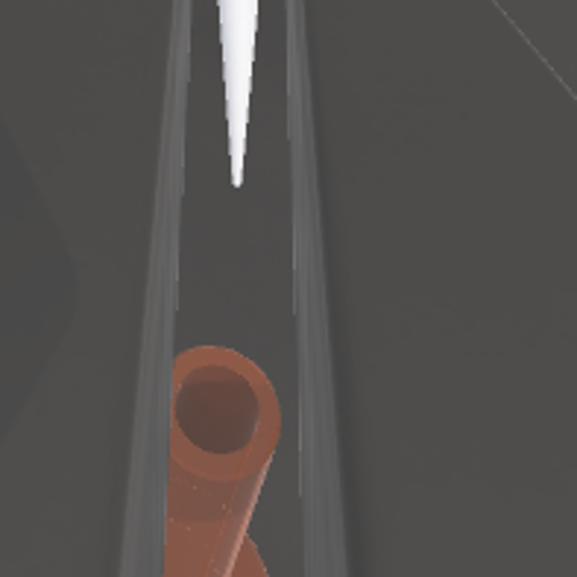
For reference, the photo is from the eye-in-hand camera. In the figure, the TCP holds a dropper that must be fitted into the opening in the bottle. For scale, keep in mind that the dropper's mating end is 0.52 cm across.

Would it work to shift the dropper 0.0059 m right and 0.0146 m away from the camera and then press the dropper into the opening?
Not yet. That move goes the wrong way. Tilt the dropper's rear end 12° right and 4° away from the camera, pivoting on its lower end. Shift the dropper 0.0059 m right and 0.0146 m towards the camera. Then push it straight in.
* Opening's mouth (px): [217, 408]
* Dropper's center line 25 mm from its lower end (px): [238, 24]
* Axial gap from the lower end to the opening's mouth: 0.0180 m
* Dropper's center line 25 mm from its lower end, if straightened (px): [284, 27]
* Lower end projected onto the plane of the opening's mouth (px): [205, 284]
